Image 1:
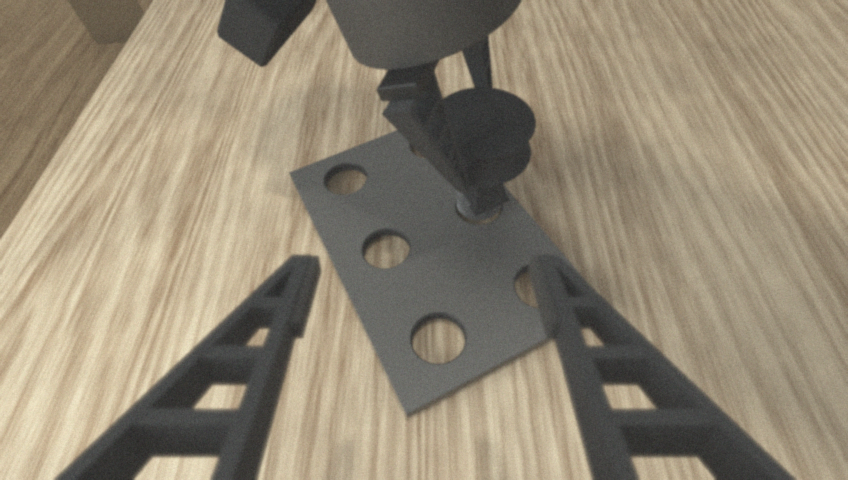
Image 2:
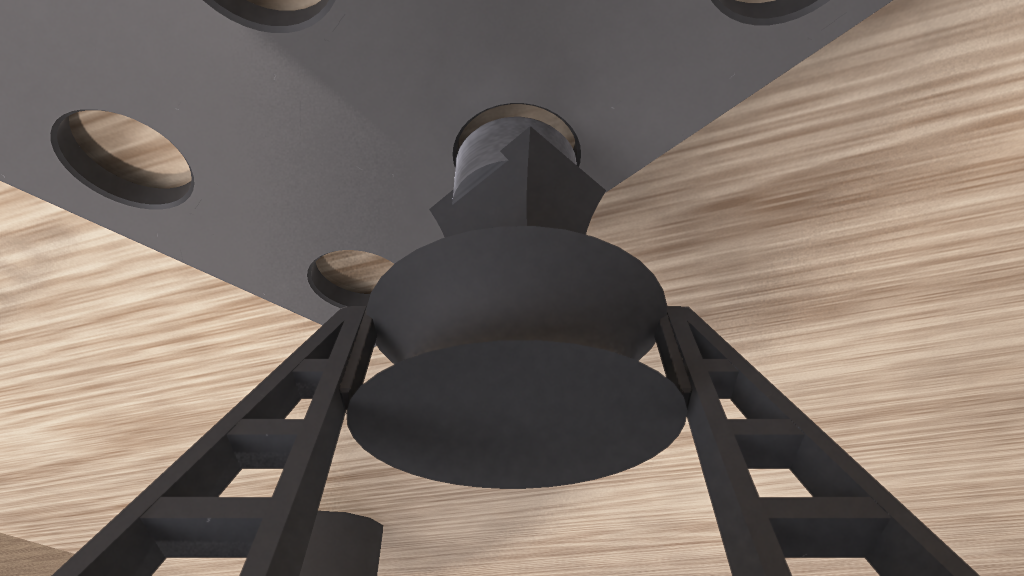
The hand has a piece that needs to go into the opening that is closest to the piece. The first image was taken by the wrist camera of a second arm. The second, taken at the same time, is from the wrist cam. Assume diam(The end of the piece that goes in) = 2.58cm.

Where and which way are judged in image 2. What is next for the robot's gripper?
It's lined up and straight, so guide it straight in.
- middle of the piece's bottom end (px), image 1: x=478, y=203
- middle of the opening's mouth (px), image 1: x=478, y=206
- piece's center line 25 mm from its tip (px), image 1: x=480, y=173
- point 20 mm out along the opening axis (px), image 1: x=479, y=182
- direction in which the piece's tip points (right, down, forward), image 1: [0.06, 0.58, 0.81]
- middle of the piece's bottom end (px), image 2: x=516, y=164
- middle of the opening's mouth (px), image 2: x=516, y=158
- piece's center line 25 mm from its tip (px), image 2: x=515, y=251
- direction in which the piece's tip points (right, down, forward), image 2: [0.00, -0.79, 0.61]
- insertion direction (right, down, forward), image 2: [0.00, -0.79, 0.61]
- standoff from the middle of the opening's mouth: 2 mm
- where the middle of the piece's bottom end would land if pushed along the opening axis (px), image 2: x=516, y=158
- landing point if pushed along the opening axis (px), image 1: x=478, y=206
